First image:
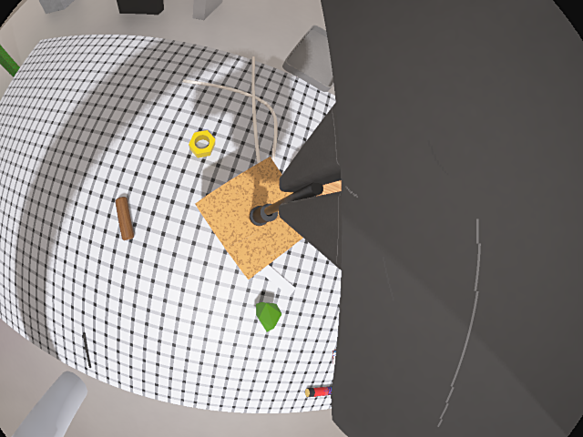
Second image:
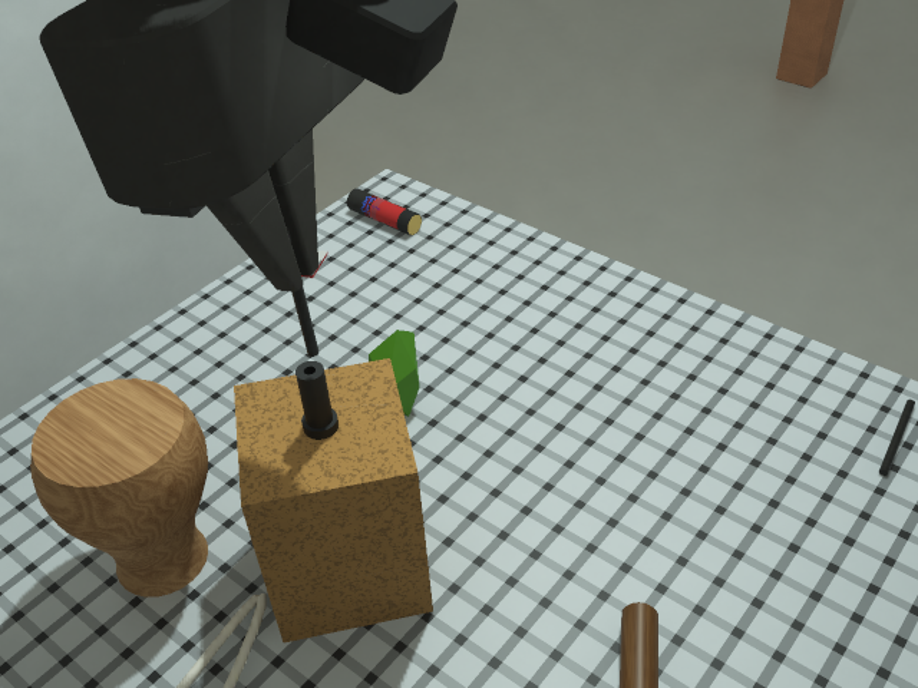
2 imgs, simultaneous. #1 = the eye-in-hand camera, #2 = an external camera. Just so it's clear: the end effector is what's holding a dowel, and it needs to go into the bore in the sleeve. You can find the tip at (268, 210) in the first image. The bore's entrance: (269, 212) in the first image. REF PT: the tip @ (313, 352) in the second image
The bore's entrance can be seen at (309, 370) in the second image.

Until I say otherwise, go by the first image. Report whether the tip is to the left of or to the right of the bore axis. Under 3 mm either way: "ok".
left

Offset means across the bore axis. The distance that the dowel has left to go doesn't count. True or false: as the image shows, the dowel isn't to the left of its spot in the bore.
False

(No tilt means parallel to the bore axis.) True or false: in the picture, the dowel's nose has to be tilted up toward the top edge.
True

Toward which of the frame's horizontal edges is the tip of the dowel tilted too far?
Toward the bottom edge

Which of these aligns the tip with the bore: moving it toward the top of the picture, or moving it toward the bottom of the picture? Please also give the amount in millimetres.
up, 0.1 mm

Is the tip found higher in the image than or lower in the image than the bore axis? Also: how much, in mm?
lower, 0.1 mm
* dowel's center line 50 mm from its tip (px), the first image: (299, 196)
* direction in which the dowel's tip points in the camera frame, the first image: [-0.35, 0.05, 0.93]
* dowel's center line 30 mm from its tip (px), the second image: (300, 300)
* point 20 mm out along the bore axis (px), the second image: (302, 336)
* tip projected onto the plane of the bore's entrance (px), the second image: (317, 372)
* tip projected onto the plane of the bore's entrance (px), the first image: (264, 212)
